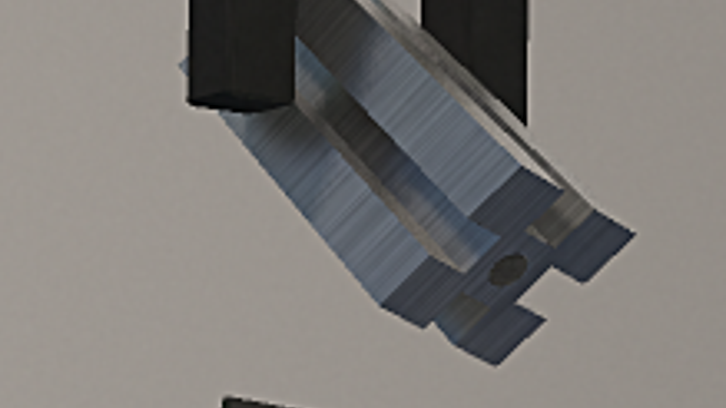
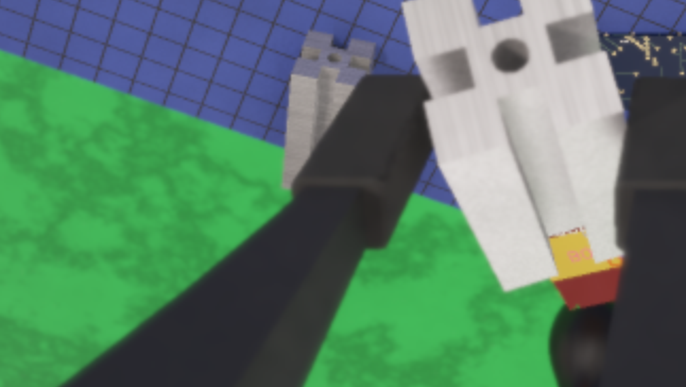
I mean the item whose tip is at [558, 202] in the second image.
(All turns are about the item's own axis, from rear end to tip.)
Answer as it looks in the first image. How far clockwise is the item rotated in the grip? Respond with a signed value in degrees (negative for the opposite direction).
18

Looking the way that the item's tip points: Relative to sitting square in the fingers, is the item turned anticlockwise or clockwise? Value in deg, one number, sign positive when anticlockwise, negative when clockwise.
18

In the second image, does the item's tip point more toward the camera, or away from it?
away
